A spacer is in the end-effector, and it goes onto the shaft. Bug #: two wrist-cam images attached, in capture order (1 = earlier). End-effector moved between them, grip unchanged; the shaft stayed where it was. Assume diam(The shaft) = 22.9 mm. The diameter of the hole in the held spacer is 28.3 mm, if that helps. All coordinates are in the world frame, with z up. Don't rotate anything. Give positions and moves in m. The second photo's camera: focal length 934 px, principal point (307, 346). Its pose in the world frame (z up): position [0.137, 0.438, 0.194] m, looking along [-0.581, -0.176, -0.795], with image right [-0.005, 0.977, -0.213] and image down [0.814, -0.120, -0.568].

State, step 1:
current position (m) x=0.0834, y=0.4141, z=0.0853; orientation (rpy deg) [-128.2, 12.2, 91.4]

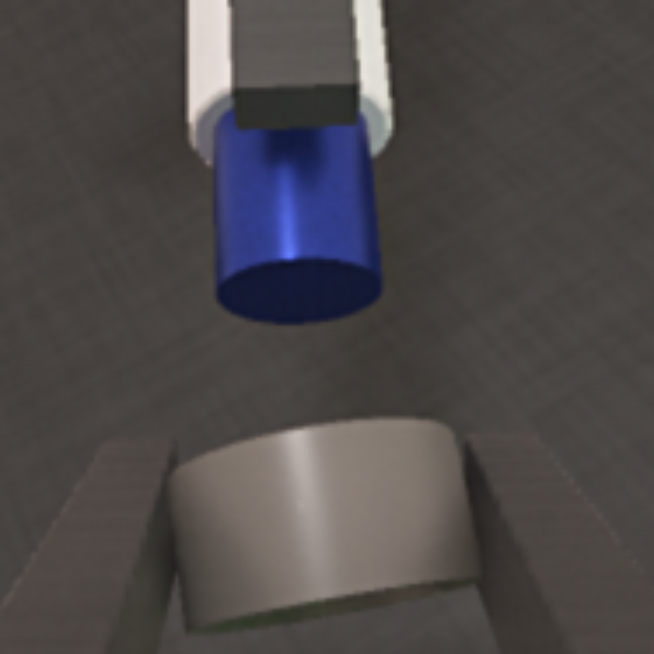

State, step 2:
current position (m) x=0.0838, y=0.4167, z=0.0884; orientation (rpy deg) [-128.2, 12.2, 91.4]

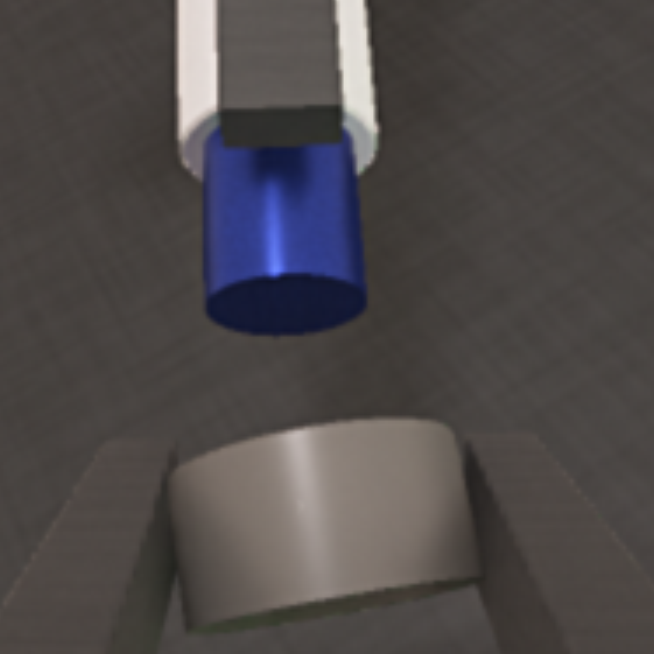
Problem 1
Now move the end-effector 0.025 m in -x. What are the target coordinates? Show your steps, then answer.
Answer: Now at x=0.0838, y=0.4167, z=0.0884
Move by x=-0.0250, y=0.0000, z=0.0000
x: 0.0838 - 0.0250 = 0.0588
y: 0.4167 + 0.0000 = 0.4167
z: 0.0884 + 0.0000 = 0.0884
=> x=0.0588, y=0.4167, z=0.0884
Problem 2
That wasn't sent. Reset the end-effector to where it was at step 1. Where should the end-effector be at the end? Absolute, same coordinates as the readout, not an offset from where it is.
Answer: x=0.0834, y=0.4141, z=0.0853
